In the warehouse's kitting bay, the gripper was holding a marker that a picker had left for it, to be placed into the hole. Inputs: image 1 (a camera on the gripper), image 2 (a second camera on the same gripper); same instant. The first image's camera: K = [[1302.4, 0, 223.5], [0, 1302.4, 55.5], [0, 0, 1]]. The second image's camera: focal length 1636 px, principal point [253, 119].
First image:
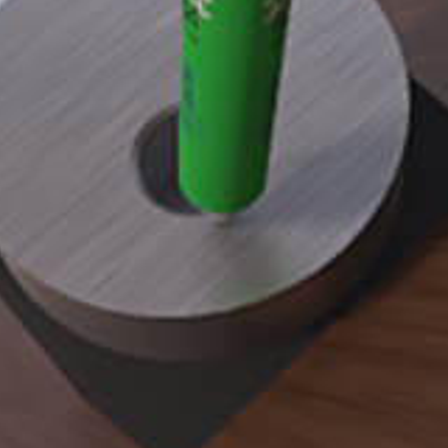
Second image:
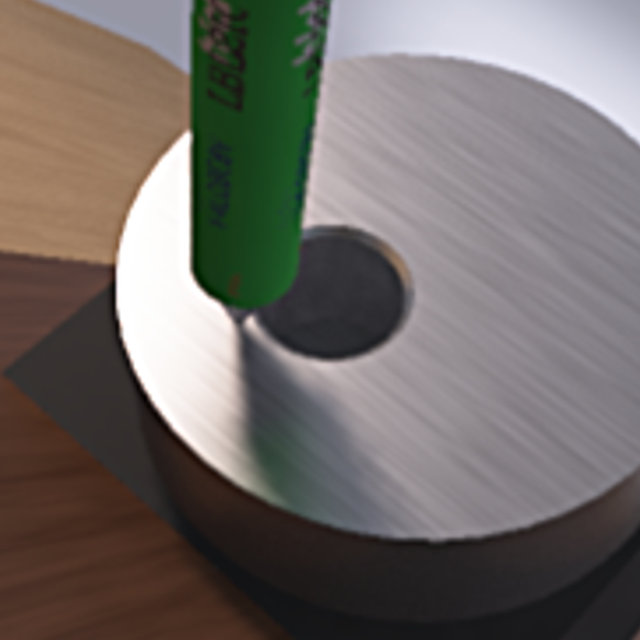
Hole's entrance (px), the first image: [195, 156]
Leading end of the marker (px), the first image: [218, 223]
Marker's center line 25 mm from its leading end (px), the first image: [224, 156]
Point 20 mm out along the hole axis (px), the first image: [184, 107]
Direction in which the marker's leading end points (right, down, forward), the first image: [-0.04, 0.56, 0.82]
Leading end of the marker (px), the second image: [238, 321]
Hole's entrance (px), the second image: [330, 290]
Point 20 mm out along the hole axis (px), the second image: [331, 209]
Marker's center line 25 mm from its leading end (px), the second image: [244, 237]
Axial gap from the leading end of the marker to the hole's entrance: 0.3 mm
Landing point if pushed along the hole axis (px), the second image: [238, 322]
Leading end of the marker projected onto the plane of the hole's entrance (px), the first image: [219, 224]
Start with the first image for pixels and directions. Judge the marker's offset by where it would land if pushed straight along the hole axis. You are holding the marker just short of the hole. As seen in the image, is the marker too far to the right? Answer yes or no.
Yes
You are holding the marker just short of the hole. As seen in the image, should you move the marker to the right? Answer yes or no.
No
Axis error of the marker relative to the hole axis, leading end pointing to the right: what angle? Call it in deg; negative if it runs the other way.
-8
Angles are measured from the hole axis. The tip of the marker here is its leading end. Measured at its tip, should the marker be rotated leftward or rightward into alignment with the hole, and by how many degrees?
Rightward, 8°
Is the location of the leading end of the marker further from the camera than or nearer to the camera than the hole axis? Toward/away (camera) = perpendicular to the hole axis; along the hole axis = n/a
Nearer
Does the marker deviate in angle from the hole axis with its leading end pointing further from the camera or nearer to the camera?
Nearer
